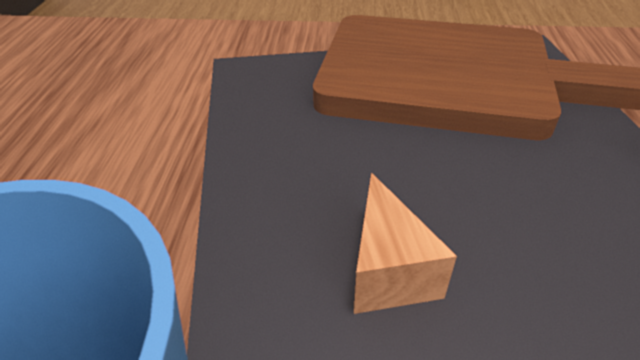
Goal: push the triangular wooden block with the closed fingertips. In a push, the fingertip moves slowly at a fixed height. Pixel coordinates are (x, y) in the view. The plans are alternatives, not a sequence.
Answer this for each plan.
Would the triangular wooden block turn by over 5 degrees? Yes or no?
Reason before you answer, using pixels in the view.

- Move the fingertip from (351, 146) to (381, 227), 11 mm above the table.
Center of mass: (390, 252)
Looking along the push, its line passes 1 mm left of the center of mass.
That leaves almost no lever to turn it.
Answer: No

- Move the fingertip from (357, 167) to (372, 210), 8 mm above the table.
Center of mass: (390, 252)
The line of the push goes through the center of mass.
That leaves almost no lever to turn it.
Answer: No

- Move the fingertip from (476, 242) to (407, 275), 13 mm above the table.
Center of mass: (390, 252)
Looking along the push, its line passes 12 mm left of the center of mass.
Pushing on the left turns it clockwise.
Answer: Yes
